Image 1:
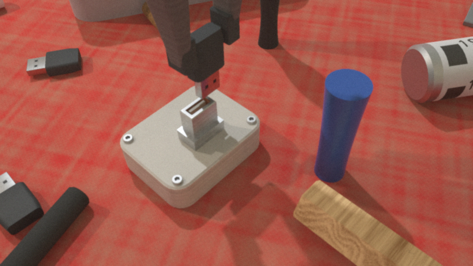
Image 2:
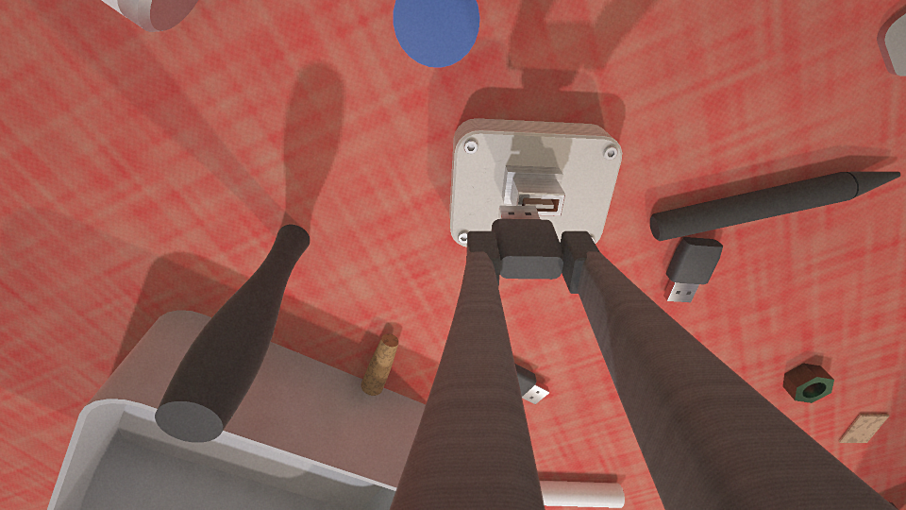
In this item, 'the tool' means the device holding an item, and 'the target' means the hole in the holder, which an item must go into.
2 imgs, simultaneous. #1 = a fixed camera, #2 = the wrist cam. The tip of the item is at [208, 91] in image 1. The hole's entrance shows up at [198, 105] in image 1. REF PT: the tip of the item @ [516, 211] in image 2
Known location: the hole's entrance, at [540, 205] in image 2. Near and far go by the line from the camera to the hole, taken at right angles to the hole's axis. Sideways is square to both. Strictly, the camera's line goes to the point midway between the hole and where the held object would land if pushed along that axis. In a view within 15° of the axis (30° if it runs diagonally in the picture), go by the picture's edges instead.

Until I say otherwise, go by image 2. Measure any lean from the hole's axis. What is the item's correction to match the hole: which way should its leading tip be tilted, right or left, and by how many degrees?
Left, 2 degrees

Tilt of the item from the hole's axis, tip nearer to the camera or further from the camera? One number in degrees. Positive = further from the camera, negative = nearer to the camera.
0

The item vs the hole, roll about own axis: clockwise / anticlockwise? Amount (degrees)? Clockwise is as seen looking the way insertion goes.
Anticlockwise, 2 degrees

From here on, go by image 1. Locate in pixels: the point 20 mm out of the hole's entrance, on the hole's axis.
[193, 72]

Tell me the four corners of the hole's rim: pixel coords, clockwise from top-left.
[184, 110], [204, 96], [211, 101], [191, 115]

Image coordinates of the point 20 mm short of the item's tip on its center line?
[205, 56]

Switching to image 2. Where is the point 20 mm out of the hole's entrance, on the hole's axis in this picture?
[553, 234]

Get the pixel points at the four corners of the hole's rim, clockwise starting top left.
[522, 197], [559, 199], [557, 212], [521, 210]

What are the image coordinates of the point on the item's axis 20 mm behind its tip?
[525, 243]

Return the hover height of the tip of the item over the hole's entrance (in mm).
2.8 mm

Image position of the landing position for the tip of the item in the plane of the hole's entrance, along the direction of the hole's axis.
[515, 207]

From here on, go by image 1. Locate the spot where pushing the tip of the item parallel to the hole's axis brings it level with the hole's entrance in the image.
[208, 95]
